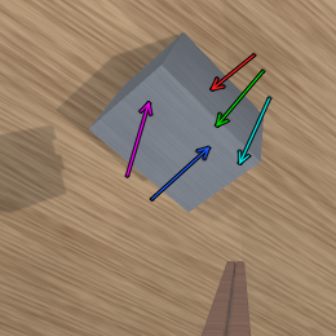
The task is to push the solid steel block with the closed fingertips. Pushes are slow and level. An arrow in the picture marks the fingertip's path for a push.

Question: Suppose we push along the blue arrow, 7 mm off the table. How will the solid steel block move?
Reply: It slides, and turns counterclockwise by about 25° (seen from above).
